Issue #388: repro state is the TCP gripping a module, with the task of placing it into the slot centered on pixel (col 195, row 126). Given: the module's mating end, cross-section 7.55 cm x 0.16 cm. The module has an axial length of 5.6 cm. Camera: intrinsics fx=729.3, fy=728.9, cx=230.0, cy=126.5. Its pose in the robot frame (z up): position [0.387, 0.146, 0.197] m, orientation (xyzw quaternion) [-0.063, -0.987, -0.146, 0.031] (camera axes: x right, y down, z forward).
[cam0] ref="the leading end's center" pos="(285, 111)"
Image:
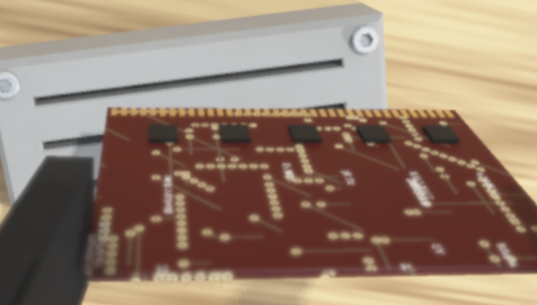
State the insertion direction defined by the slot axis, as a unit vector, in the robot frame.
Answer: [0.00, 0.00, -1.00]
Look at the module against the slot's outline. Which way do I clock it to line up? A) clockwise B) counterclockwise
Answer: B
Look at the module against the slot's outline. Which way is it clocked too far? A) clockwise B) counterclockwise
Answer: A
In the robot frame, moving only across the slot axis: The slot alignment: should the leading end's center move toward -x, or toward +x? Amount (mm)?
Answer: +x, 19.7 mm
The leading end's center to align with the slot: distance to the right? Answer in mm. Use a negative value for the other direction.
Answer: -20.8
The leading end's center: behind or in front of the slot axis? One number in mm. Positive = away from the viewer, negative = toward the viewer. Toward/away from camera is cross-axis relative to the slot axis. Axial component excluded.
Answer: -4.1
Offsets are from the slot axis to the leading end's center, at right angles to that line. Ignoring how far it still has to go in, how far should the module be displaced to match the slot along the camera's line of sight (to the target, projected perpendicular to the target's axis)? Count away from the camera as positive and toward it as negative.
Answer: +4.1 mm
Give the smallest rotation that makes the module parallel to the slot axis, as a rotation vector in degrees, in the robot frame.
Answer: [10, 0, 0]
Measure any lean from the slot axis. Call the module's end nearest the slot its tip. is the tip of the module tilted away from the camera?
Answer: no
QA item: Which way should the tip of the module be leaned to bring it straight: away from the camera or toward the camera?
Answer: The tip should be leaned 10° away from the camera.
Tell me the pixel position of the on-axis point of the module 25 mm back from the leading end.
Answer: (306, 168)
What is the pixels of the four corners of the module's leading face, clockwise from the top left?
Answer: (115, 107), (447, 109), (445, 116), (115, 114)
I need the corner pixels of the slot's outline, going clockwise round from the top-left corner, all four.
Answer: (47, 142), (339, 104), (340, 111), (48, 149)
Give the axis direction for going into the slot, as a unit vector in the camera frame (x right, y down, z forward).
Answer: [-0.08, -0.28, 0.96]
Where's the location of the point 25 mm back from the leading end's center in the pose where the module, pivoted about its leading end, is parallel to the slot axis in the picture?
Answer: (305, 147)
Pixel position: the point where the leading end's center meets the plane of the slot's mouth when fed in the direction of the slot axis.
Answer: (270, 86)
